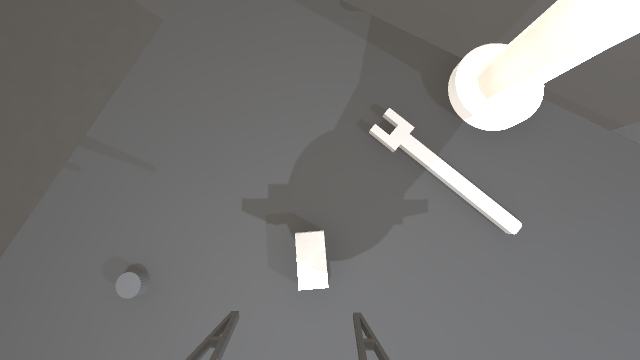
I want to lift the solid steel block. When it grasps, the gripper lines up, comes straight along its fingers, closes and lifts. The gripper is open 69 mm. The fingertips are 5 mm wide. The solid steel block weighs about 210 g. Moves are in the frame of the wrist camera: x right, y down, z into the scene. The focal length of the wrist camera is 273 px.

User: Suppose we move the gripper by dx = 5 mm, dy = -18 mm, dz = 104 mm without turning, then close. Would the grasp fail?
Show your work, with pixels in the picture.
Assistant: Open fingertips: [275, 243] and [345, 244]
Their height above the table: 9 mm
Way in: clear.
The fingers overlap it by 12 mm from their tips.
Width at the pads: 27 mm
Once gripped, the pads press on it about 5° from head-on.
Weight: about 210 g
Center of mass: [311, 258]
The pads can hold that.
Answer: No

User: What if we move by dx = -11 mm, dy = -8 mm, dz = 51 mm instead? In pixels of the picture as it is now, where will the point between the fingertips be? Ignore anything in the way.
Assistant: [288, 272]

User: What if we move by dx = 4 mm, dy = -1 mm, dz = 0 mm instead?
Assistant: [303, 313]

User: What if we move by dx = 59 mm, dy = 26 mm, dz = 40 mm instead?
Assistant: [379, 323]

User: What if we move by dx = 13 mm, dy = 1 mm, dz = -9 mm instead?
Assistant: [316, 324]
